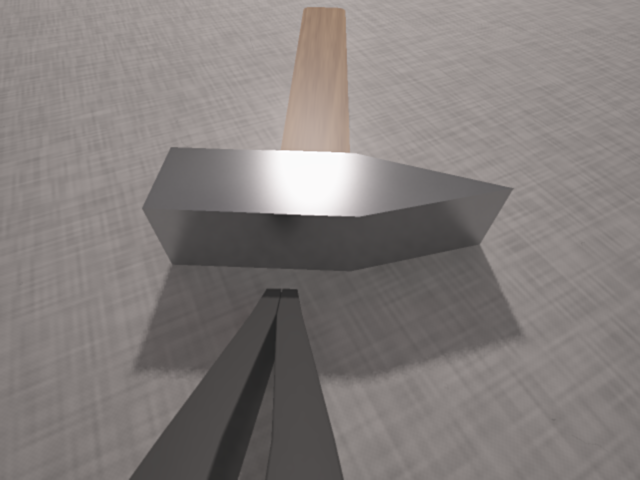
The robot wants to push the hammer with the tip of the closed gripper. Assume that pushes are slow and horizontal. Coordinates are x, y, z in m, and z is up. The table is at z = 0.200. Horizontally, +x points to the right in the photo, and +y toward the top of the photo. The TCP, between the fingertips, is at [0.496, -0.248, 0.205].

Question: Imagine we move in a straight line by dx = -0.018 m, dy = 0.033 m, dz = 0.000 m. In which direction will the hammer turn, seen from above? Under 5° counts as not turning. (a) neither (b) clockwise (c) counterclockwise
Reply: b

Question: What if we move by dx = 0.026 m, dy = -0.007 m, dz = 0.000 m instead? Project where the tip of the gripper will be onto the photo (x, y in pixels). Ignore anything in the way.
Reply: [366, 328]
